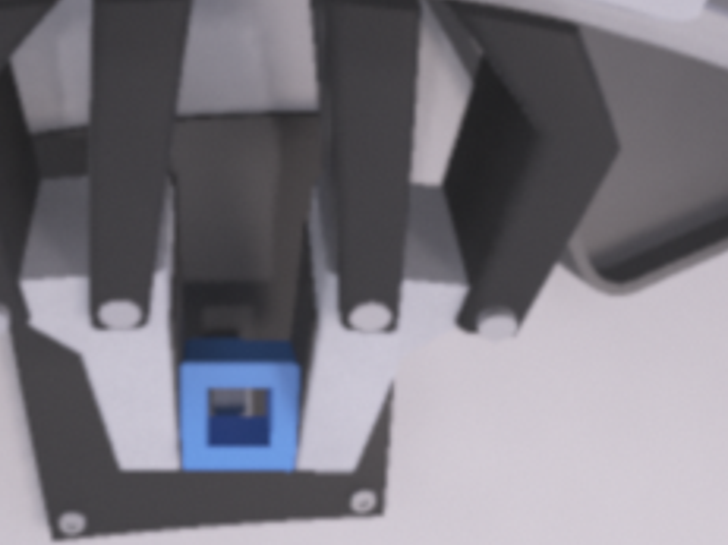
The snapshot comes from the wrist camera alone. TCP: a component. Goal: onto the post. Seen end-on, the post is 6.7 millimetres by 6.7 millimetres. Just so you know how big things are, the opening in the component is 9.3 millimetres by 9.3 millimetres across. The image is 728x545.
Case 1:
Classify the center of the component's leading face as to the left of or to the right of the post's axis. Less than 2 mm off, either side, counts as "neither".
neither
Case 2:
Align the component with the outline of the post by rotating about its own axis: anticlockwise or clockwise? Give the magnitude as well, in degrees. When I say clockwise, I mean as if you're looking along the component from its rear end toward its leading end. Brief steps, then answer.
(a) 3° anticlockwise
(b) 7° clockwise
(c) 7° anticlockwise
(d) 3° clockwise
Across its leading end, its midline runs from (184, 388) to (289, 389)
Matched to the post, that would run from (185, 391) to (289, 386)
So it's rolled about 3° clockwise
Answer: a
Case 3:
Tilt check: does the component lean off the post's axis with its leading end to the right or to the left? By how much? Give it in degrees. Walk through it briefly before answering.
Leading end at (237, 388)
10 mm back along its center line: (238, 409)
If it were straight, that would be at (242, 414)
The difference has a component of 3.0 px to the left
At about 6.89 px/mm, that's 3.0 / 6.89 = 0.4 mm
Its rear end leans asin(0.4 / 10) = 2° that way, so its leading end points to the right
Answer: right, 2°
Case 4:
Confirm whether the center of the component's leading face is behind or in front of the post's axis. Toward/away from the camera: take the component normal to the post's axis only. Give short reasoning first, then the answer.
Leading end at (237, 388), post at (230, 400)
Gap along the axis ≈ 1.2 mm
Pushed straight on, it lands at (236, 385)
Its miss has a component of 13.3 px toward the viewer
Scale that way ≈ 5.68 px/mm
Offset = 13.3 / 5.68 = 2.3 mm
Answer: in front
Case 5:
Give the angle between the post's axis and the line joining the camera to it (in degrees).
24°
